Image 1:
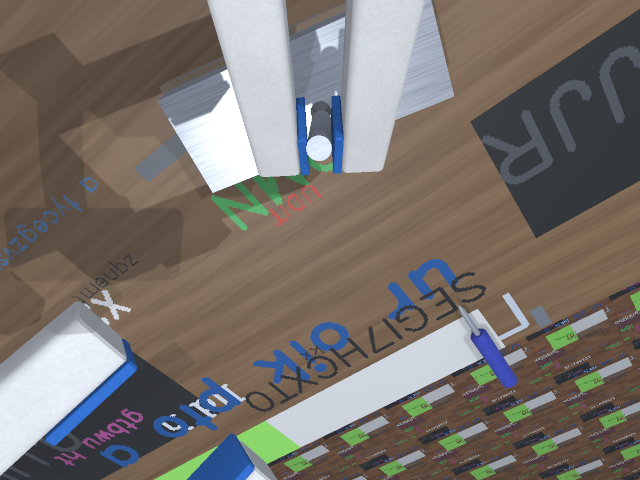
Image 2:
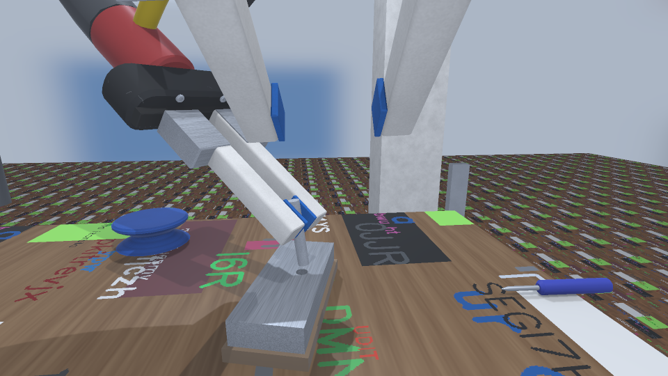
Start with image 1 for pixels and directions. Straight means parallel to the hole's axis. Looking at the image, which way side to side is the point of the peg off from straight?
Right

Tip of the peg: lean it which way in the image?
Left

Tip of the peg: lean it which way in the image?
Left

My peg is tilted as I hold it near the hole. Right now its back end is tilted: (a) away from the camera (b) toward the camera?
b

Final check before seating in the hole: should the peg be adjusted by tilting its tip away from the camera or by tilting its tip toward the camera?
It should be adjusted by tilting its tip 7° toward the camera.

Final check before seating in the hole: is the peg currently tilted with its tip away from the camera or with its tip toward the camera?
It is tilted with its tip 7° away from the camera.

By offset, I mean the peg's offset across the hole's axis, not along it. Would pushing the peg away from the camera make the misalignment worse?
Yes
